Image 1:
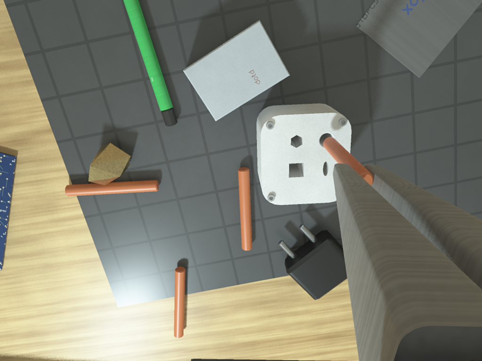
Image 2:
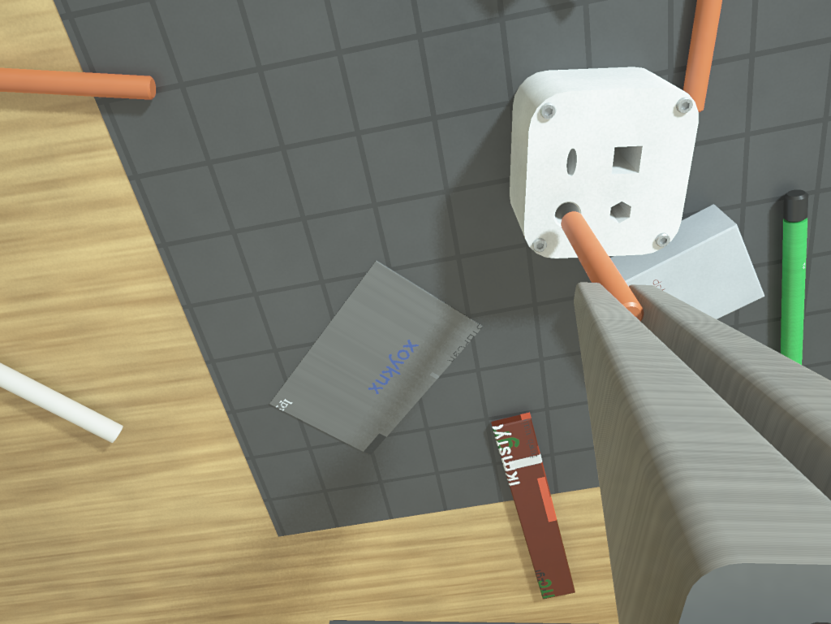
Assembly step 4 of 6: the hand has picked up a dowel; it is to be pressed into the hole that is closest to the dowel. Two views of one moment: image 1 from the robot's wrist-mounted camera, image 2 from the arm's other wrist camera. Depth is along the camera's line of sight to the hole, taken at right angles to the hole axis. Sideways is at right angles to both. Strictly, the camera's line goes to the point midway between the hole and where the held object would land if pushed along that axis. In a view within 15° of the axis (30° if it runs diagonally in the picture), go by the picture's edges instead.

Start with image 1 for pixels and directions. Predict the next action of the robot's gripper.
It's lined up and straight, so slide it straight in.
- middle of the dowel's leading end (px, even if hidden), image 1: (329,143)
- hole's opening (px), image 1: (326,140)
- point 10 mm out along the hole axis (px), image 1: (331,144)
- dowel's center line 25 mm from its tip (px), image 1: (341,155)
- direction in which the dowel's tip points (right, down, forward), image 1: [-0.03, -0.35, 0.94]
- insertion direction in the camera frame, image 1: [-0.04, -0.35, 0.94]
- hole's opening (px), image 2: (567,214)
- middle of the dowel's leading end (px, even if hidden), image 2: (572,221)
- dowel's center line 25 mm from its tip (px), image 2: (591,254)
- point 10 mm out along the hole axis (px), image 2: (574,226)
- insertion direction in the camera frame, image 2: [-0.03, -0.50, 0.87]
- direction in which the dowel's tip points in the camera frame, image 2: [-0.03, -0.50, 0.87]
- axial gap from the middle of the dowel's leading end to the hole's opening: 7 mm
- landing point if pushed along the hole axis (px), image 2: (567,214)
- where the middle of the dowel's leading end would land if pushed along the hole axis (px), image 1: (326,140)
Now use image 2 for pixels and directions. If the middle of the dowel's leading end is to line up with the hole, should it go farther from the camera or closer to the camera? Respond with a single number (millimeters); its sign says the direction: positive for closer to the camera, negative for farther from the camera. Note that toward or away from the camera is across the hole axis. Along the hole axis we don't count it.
0
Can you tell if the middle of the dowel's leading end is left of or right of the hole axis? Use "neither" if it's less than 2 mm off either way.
neither
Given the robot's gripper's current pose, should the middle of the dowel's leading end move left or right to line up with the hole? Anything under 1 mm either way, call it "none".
none
